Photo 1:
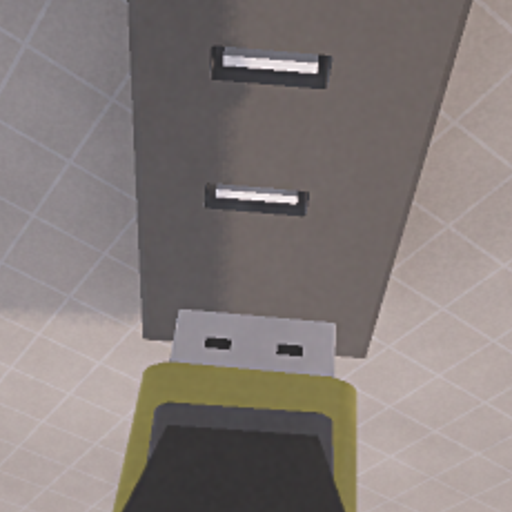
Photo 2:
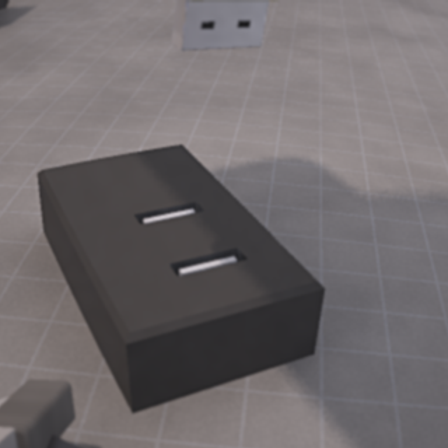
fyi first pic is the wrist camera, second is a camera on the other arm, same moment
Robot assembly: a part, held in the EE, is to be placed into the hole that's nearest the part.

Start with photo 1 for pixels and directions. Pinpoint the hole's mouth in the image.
[270, 67]
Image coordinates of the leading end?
[256, 330]
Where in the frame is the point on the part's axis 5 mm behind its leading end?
[252, 367]
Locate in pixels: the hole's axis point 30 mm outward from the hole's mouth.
[259, 223]
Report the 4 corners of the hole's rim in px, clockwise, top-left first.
[210, 45], [333, 55], [327, 89], [209, 79]
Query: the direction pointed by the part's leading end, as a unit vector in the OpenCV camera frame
[0.10, -0.78, 0.62]
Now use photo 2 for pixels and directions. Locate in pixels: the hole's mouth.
[208, 261]
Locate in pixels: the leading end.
[217, 45]
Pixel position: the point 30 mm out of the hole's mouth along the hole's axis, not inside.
[215, 125]
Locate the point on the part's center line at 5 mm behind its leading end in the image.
[220, 17]
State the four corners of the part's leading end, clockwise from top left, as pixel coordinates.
[170, 43], [249, 39], [262, 47], [181, 51]
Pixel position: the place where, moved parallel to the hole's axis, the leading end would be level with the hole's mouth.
[205, 260]
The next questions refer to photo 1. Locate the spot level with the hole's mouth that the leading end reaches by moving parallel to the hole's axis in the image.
[272, 72]
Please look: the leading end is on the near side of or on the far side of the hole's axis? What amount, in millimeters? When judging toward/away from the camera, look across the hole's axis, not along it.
far side, 0.7 mm
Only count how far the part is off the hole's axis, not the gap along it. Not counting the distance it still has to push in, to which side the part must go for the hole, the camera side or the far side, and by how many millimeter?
To the camera side, 0.7 mm.
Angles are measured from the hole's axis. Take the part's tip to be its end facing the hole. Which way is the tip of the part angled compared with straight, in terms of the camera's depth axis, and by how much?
Away from the camera, 3.2°
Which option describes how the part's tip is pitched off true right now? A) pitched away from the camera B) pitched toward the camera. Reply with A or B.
A
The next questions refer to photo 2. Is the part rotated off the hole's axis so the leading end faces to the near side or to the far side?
far side
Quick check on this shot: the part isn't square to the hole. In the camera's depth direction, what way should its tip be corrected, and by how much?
Toward the camera, 2.0°
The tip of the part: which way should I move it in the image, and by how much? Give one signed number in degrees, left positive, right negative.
-3.2°
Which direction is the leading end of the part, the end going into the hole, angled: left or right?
left
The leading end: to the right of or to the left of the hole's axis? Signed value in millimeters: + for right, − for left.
-0.6
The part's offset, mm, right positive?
-0.6 mm
